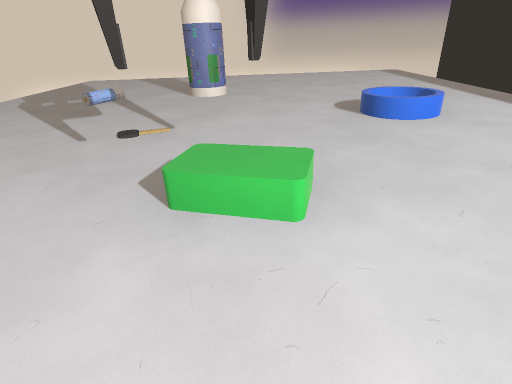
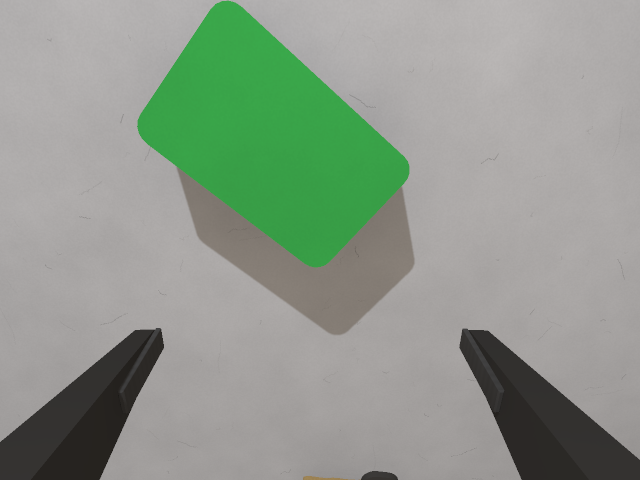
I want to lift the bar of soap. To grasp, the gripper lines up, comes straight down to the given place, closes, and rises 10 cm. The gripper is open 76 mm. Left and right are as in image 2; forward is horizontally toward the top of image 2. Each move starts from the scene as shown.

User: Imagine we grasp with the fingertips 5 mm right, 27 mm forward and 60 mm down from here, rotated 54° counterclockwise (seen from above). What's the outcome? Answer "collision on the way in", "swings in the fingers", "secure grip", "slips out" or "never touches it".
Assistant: secure grip

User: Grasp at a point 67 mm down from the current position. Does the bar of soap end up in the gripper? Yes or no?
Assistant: No

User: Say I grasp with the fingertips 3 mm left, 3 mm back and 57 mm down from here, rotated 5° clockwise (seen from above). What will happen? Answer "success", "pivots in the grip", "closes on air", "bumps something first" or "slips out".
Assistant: slips out

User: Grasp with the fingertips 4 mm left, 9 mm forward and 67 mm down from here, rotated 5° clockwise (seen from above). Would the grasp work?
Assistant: No.

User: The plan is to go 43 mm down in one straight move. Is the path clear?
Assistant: Yes

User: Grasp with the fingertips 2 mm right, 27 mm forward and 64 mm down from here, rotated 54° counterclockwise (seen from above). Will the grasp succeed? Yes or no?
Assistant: Yes

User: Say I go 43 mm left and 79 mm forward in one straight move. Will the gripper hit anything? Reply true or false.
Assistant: false

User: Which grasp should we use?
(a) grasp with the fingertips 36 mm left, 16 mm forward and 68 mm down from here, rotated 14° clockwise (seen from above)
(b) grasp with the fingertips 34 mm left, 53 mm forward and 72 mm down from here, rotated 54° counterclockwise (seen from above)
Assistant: (b)

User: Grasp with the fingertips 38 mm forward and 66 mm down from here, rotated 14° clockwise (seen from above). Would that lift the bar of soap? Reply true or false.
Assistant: false

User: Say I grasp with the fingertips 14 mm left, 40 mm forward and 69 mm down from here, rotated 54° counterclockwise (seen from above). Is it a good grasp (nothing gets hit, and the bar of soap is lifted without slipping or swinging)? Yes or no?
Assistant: Yes

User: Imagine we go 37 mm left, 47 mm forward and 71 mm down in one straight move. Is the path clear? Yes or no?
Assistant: No

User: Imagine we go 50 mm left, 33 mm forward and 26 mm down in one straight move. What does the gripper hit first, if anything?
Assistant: Nothing
